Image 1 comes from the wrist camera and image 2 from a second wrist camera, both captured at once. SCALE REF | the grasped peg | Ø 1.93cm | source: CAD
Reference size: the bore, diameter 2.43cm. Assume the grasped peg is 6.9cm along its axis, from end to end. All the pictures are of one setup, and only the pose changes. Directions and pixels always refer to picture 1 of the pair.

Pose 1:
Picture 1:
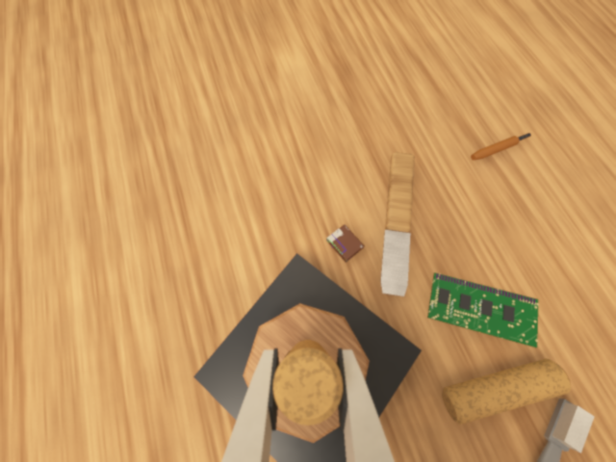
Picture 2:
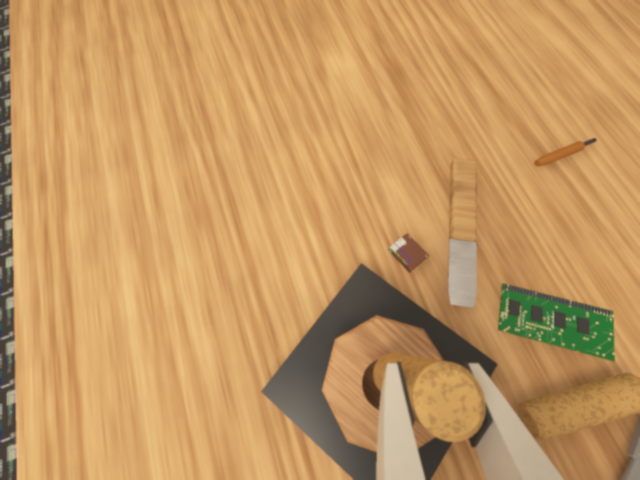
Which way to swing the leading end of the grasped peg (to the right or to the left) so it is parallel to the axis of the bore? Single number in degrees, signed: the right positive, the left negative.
1.9
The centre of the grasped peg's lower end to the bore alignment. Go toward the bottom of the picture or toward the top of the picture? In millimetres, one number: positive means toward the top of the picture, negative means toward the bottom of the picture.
-5.2
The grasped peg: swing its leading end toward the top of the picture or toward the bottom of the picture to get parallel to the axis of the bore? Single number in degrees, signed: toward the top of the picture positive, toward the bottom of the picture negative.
-1.1
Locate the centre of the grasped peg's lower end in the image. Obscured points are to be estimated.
(308, 360)
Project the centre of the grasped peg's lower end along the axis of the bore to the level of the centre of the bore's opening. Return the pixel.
(308, 359)
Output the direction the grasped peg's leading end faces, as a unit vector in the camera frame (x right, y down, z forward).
[0.00, 0.31, 0.95]

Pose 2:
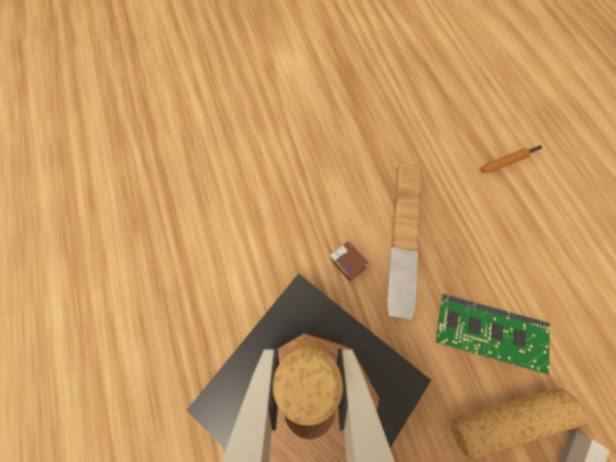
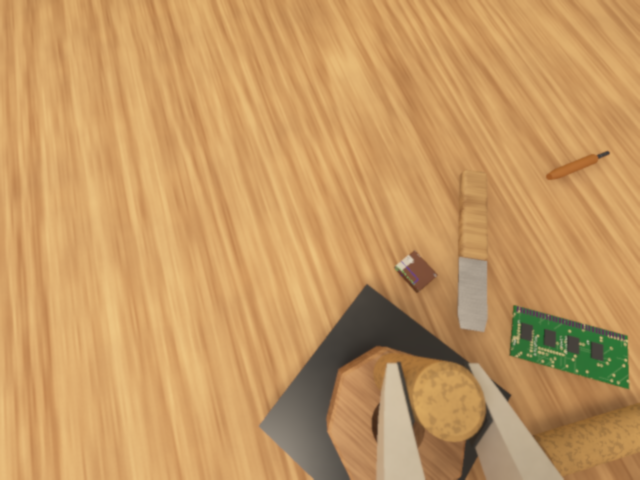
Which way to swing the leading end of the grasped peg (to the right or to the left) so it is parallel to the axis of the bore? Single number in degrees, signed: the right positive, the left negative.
0.0
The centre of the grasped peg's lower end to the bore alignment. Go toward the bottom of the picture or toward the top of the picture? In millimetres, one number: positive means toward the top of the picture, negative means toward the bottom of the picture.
-21.2
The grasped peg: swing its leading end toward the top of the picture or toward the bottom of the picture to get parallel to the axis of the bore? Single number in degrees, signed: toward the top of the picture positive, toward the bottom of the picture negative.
0.0
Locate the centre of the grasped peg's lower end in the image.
(308, 360)
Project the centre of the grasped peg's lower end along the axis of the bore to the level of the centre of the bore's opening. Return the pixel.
(308, 360)
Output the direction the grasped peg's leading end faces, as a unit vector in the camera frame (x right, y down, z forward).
[0.00, 0.31, 0.95]
